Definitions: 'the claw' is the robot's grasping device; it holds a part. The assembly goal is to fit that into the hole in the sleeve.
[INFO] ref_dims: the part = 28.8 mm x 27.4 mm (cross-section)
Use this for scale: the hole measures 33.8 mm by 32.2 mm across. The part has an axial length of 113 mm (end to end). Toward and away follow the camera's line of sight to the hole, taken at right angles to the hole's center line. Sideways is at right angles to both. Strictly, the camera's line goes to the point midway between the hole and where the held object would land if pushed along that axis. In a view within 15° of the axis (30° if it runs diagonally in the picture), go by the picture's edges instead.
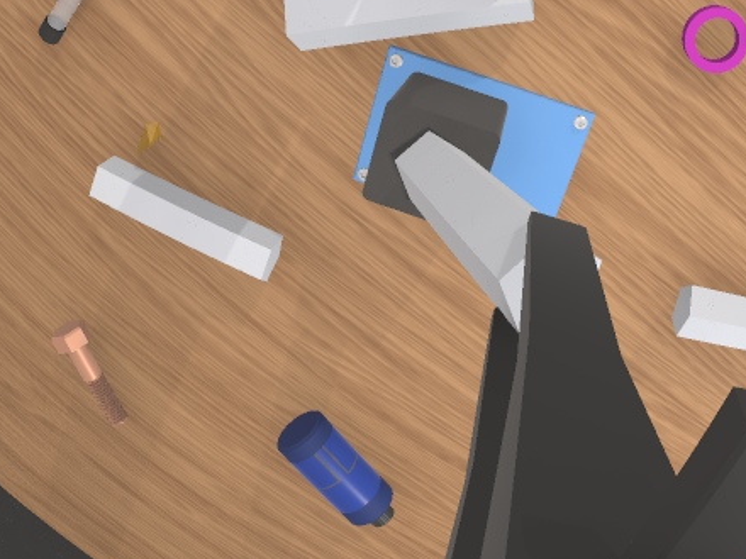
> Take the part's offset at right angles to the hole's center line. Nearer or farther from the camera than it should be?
nearer
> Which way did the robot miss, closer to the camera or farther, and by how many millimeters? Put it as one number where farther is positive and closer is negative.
-7 mm
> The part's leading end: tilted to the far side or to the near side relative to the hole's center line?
far side
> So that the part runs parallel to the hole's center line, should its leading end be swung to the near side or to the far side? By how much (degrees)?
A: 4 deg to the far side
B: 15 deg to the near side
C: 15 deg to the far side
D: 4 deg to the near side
B
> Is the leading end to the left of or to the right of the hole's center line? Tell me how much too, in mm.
0 mm
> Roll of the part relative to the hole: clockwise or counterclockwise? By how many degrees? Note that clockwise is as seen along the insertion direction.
0 deg
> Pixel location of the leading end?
(430, 167)
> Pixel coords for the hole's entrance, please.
(429, 167)
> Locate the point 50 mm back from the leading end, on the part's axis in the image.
(471, 208)
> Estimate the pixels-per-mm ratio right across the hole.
2.4
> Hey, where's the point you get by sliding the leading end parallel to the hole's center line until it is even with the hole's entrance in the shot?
(436, 153)
